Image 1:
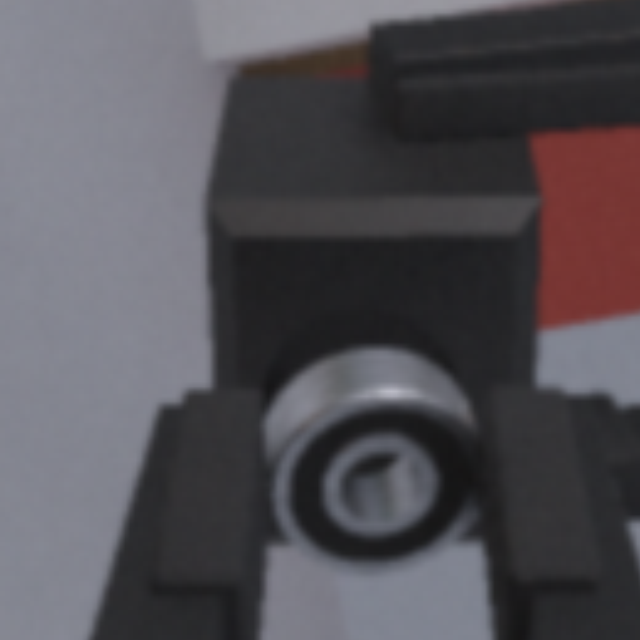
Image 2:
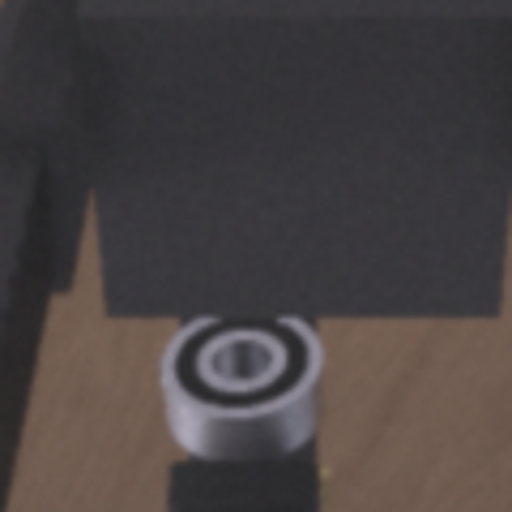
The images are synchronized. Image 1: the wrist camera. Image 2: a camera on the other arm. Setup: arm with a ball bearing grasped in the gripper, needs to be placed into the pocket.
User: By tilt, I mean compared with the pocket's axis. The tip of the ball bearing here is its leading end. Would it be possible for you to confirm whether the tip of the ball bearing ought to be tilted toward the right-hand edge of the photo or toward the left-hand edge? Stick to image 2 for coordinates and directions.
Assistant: It ought to be tilted toward the right-hand edge.

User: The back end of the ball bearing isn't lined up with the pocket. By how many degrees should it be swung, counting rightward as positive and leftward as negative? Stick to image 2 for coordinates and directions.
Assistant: -3.5°

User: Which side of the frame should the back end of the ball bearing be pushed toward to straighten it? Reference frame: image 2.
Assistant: Left

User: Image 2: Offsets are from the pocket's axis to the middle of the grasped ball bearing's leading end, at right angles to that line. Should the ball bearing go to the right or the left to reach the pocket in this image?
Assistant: The right

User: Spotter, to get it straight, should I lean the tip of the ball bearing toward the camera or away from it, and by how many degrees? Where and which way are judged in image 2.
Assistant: Toward the camera, 8.8°

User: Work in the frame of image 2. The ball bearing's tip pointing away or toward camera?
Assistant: away
